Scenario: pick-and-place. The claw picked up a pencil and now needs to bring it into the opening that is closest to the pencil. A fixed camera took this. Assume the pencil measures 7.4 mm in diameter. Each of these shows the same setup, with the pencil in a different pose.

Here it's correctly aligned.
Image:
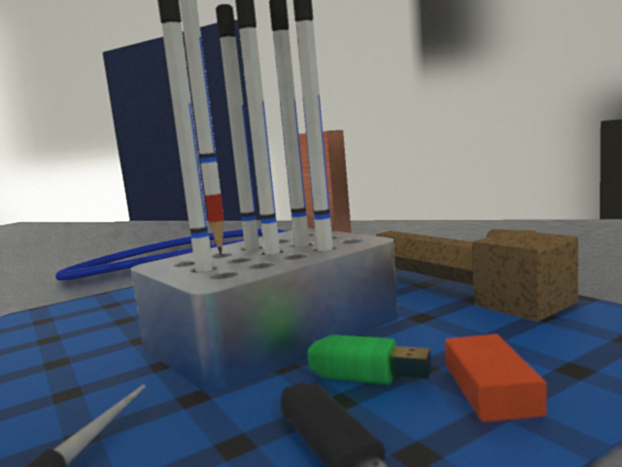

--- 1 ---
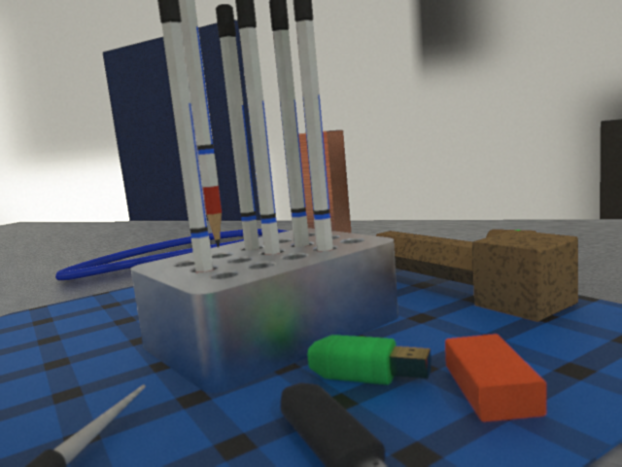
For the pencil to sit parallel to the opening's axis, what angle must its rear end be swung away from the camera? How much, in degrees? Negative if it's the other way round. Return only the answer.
0
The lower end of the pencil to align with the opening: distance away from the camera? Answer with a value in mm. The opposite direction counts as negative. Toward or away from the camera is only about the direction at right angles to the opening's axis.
1.1
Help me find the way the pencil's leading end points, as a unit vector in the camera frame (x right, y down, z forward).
[0.09, 0.98, 0.18]
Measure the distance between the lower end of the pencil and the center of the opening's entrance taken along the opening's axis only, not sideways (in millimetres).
3.7 mm
